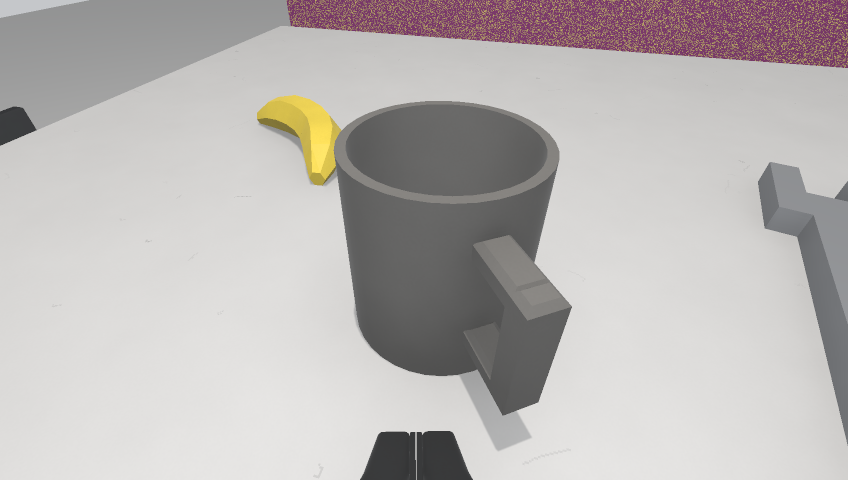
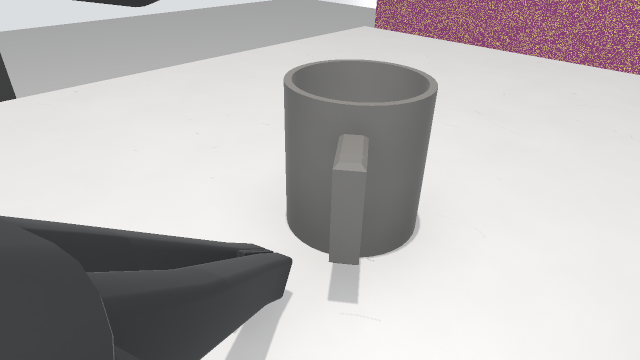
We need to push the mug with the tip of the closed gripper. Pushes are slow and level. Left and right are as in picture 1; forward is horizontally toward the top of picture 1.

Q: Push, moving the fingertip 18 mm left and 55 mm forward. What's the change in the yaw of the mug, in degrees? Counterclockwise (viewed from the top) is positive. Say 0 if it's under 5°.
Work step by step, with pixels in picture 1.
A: The push goes from (416, 460) to (372, 311).
In picture 1, it goes mostly up.
The center of mass is at (447, 256). Projected to the push's height, it's at (444, 295).
The push's line passes left of the center of mass.
Pushing up, left of the center of mass, turns it clockwise.
Answer: -27
